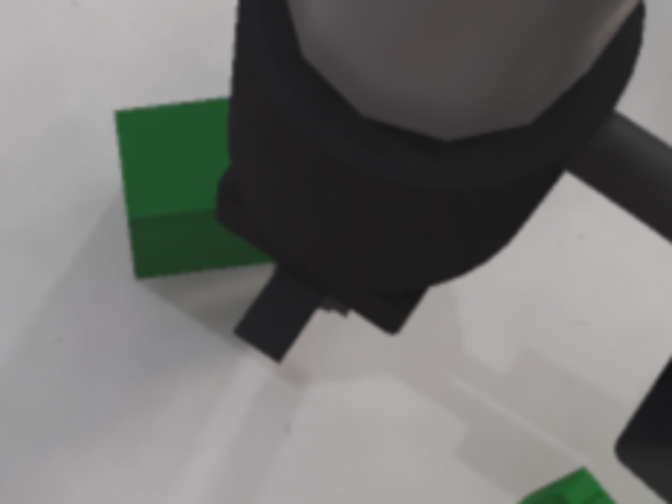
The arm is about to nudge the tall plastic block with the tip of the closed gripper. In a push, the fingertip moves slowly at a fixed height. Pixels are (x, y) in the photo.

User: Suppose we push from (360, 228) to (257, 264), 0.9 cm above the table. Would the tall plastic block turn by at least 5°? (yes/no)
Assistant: yes
